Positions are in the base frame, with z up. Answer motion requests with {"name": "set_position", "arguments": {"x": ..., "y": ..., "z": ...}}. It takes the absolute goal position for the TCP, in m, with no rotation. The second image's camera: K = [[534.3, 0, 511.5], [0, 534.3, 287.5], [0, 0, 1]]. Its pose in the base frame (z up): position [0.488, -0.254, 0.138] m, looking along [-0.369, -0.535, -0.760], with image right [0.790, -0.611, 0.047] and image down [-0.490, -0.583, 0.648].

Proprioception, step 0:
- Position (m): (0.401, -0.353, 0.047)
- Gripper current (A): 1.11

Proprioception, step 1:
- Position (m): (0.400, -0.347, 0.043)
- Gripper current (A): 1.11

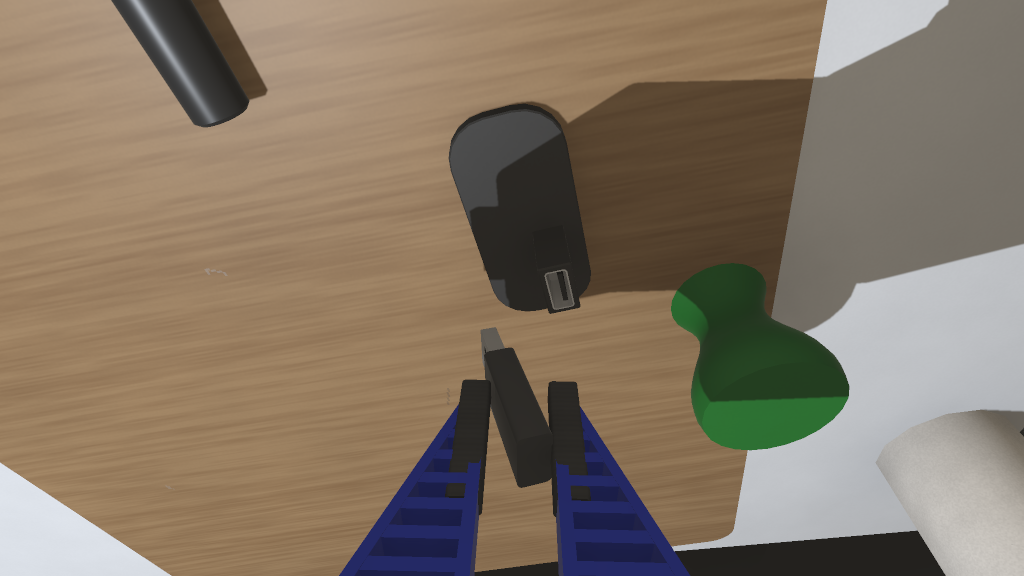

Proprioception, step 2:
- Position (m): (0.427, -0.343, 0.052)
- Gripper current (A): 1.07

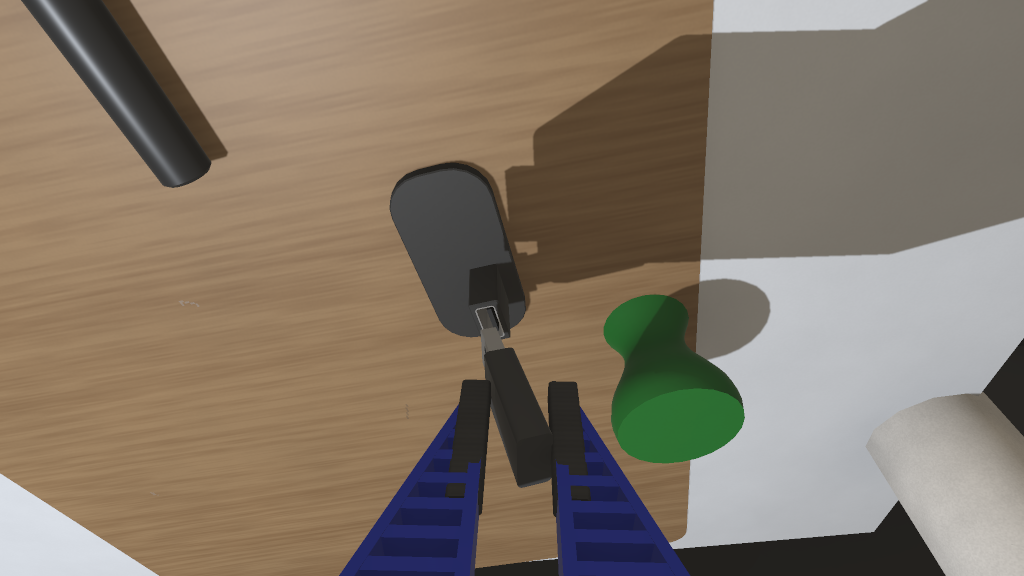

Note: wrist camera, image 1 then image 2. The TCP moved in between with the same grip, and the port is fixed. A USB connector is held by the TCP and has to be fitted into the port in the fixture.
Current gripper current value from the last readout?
1.07 A

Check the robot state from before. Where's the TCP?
(0.427, -0.343, 0.052)

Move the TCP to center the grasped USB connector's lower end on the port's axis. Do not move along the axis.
{"name": "set_position", "arguments": {"x": 0.427, "y": -0.344, "z": 0.052}}
